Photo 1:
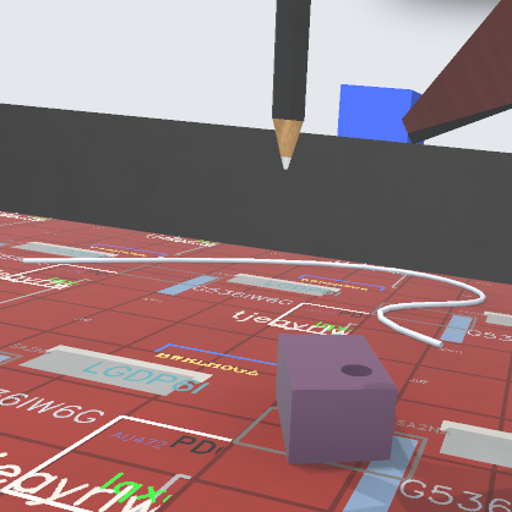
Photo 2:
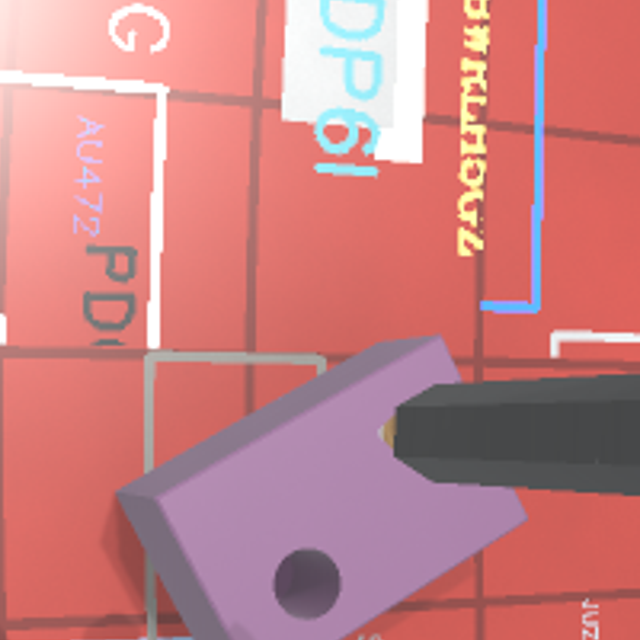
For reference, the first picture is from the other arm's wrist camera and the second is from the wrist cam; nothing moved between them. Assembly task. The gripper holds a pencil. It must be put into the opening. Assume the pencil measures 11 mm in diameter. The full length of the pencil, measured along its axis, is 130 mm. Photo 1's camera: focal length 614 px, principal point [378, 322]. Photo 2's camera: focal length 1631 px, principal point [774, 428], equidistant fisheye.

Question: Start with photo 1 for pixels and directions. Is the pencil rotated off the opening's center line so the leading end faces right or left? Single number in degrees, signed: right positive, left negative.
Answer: 0
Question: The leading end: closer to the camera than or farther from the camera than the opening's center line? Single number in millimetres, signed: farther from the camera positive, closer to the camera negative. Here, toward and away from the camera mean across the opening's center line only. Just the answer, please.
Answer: -6.7
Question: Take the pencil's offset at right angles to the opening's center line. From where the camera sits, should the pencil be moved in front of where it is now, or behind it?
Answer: behind
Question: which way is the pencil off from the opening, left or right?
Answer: left
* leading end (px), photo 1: [285, 169]
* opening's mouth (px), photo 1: [356, 370]
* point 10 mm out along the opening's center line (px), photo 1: [359, 344]
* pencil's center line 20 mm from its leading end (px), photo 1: [288, 101]
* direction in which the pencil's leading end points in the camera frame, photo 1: [-0.09, 0.95, 0.29]
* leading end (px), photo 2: [382, 432]
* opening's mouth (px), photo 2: [307, 584]
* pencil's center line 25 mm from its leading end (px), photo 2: [472, 433]
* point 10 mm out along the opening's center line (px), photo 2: [329, 589]
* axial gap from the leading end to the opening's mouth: 69.1 mm
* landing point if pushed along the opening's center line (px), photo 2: [216, 431]
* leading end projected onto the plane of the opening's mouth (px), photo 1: [276, 372]
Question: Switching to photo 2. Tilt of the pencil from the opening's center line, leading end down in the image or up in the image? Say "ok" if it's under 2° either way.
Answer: ok
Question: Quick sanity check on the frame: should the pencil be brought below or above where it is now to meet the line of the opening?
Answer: Below
